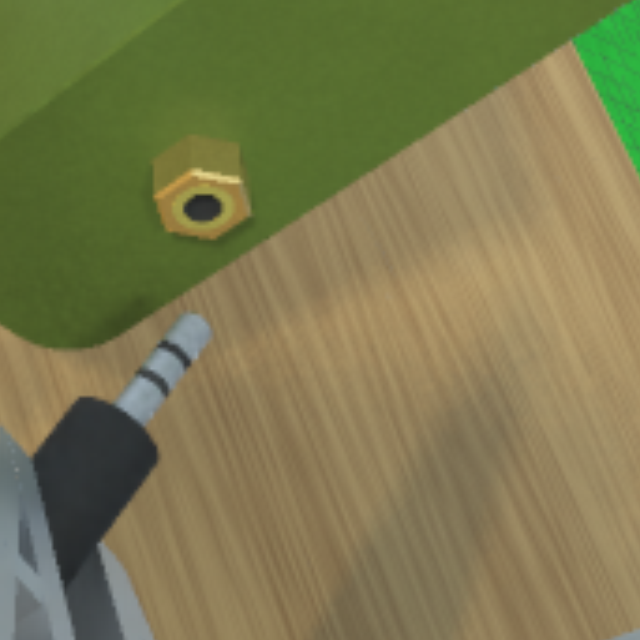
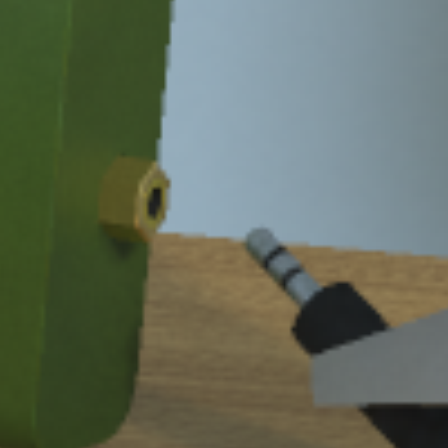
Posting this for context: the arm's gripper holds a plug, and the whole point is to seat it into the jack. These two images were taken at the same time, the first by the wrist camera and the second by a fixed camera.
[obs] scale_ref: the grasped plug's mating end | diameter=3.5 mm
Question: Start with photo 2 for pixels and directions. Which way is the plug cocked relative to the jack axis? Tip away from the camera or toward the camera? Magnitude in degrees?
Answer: Away, 15 degrees
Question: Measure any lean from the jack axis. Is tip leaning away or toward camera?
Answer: away
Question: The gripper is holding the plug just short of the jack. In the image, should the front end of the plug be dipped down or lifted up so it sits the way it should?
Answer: down
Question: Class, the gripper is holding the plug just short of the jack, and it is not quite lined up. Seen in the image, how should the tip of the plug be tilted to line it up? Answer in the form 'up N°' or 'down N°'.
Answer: down 31°
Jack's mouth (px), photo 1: (203, 208)
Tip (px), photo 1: (198, 322)
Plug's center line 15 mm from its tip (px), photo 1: (109, 441)
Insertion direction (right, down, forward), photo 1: [0.03, -0.70, 0.71]
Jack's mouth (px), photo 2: (154, 202)
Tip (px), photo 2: (253, 236)
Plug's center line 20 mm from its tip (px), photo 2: (354, 345)
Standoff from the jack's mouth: 12.7 mm
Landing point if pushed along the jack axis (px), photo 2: (155, 220)
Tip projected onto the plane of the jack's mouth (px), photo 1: (192, 223)
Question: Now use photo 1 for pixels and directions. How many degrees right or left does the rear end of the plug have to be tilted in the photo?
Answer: 34° right.
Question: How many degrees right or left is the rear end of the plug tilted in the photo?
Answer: 34° left.
